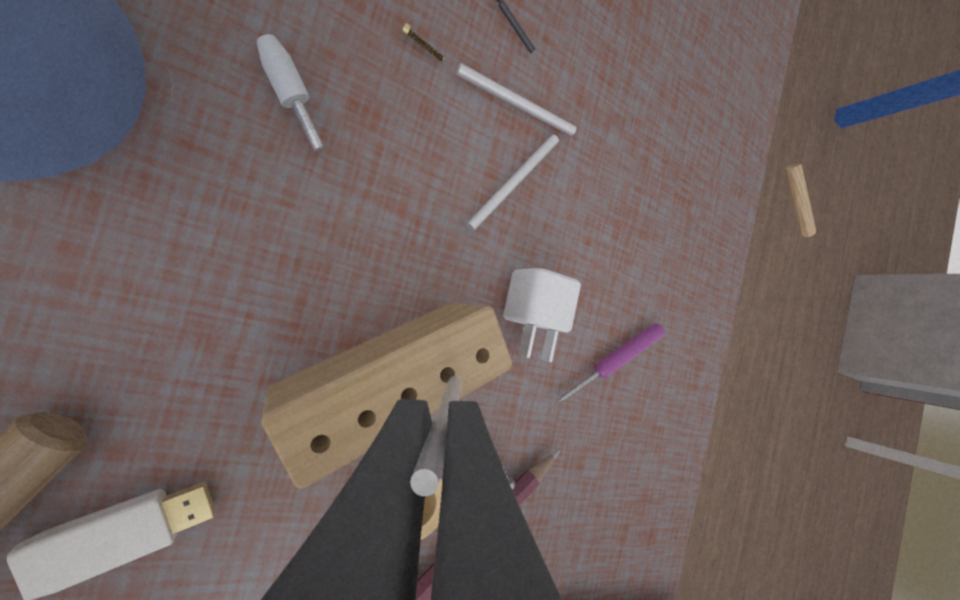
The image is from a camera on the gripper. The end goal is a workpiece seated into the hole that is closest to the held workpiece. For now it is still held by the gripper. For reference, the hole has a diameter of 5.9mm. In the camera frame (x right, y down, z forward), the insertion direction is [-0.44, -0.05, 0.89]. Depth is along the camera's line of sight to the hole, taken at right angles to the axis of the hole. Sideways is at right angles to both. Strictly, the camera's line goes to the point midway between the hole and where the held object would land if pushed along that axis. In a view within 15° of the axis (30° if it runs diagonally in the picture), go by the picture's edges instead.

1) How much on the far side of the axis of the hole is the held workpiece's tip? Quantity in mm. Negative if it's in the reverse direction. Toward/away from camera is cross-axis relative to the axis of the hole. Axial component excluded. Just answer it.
+3.0
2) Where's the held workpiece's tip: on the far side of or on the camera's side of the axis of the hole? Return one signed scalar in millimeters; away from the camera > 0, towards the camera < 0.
+3.0
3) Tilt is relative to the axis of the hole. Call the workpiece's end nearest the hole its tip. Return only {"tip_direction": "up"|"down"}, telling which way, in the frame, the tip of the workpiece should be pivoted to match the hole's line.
{"tip_direction": "down"}
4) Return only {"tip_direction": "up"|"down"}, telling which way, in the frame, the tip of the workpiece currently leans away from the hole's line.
{"tip_direction": "up"}
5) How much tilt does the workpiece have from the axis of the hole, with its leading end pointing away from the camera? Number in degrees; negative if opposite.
+24
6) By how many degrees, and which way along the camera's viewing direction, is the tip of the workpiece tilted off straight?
24° away from the camera
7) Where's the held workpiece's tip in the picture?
(455, 382)
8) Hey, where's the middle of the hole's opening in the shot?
(447, 374)
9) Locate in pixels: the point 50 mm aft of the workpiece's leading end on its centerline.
(437, 442)
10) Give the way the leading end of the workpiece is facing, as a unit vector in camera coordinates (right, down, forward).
[0.03, -0.07, 1.00]
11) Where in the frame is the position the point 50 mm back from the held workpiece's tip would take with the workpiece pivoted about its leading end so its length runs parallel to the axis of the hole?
(539, 431)
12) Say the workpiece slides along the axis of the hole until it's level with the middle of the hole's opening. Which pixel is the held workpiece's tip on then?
(452, 381)
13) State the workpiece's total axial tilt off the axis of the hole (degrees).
28 deg
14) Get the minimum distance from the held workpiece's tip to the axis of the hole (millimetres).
3.2 mm
